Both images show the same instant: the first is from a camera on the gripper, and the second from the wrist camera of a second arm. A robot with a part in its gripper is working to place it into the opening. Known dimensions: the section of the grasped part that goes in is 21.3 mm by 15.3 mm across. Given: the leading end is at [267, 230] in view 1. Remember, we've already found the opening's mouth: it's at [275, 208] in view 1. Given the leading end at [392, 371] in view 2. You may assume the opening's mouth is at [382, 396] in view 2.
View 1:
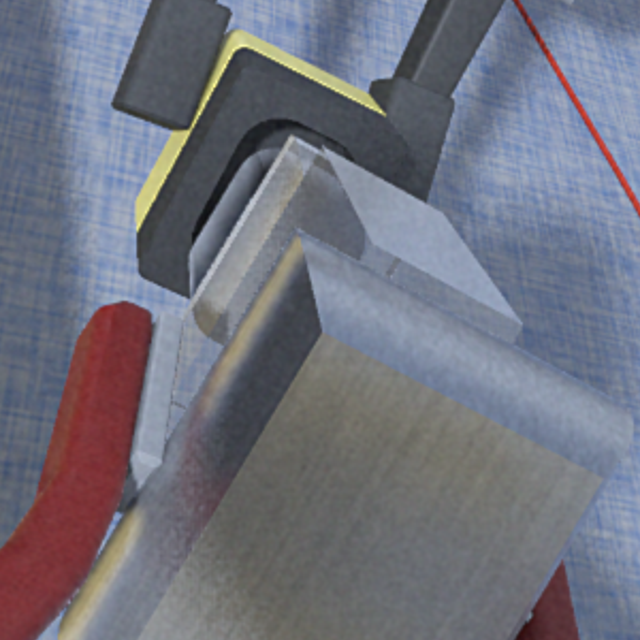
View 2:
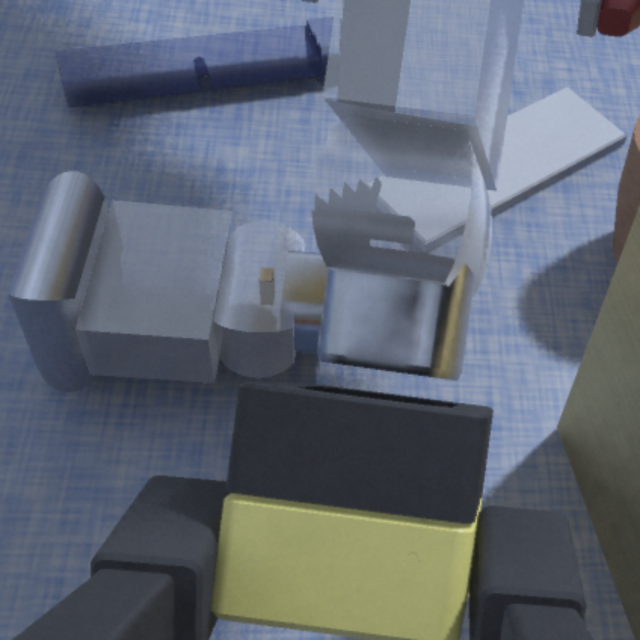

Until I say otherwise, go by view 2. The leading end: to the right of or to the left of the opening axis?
Right
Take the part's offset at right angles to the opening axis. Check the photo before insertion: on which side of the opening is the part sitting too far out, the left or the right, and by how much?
The right, 0.8 mm
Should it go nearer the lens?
Yes
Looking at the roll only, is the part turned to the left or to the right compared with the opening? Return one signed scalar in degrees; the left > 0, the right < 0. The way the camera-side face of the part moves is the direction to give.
+3
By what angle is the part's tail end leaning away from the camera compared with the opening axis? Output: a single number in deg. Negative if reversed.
0
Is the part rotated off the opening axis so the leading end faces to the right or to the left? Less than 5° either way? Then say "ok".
ok
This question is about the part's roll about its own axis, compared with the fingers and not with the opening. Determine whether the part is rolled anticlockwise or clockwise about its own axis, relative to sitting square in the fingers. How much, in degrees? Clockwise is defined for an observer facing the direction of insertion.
Clockwise, 3°
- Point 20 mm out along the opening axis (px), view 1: [298, 272]
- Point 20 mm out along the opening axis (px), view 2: [404, 225]
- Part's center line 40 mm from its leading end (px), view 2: [439, 37]
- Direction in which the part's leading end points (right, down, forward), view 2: [-0.14, 0.99, -0.01]
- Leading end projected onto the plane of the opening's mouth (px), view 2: [388, 396]
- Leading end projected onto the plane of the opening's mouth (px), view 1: [264, 222]
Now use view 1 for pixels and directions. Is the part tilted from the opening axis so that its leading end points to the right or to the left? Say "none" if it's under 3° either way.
none
